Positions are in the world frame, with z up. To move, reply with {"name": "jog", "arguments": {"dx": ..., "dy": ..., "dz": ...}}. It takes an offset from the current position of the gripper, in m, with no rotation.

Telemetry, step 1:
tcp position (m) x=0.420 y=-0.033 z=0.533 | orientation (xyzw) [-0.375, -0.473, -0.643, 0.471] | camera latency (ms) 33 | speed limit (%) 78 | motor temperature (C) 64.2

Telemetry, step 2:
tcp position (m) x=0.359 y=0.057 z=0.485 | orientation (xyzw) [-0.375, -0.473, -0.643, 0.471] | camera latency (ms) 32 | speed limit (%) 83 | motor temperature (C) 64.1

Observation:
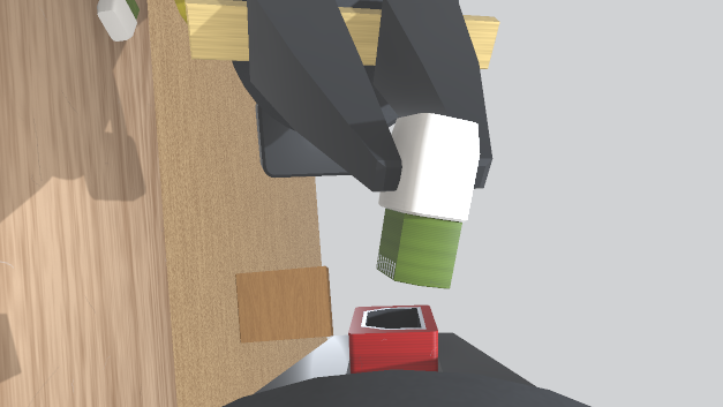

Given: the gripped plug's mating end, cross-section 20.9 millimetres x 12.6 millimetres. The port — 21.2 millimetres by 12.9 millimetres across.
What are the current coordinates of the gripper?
x=0.359 y=0.057 z=0.485
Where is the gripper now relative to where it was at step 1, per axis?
x=-0.061 y=0.090 z=-0.048
